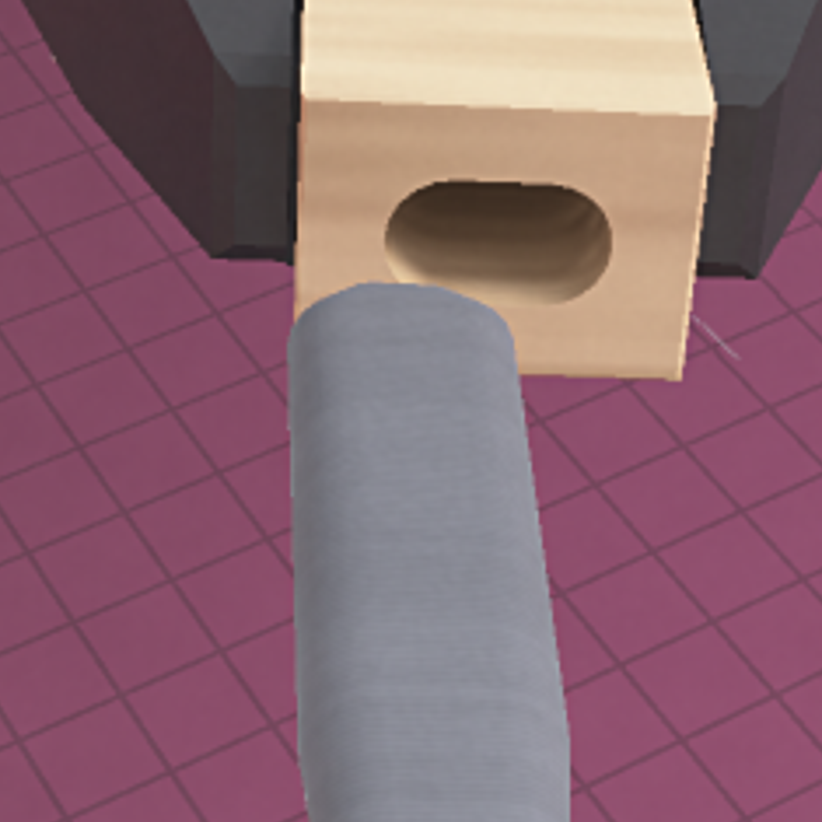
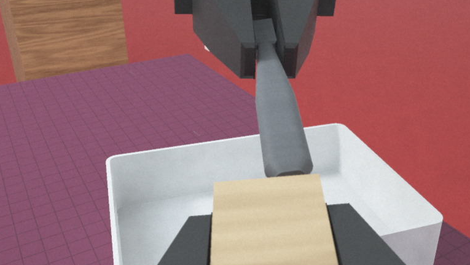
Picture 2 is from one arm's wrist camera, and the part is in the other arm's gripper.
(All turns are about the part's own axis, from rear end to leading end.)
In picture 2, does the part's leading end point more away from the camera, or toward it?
toward

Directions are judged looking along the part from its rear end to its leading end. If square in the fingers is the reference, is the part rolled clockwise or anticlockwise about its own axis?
clockwise

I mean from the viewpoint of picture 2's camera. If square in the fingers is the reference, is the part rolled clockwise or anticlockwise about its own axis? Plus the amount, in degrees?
9 deg anticlockwise

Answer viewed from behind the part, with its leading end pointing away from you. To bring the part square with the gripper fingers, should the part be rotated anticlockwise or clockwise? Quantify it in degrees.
9 deg anticlockwise

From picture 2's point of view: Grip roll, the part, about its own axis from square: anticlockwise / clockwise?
anticlockwise
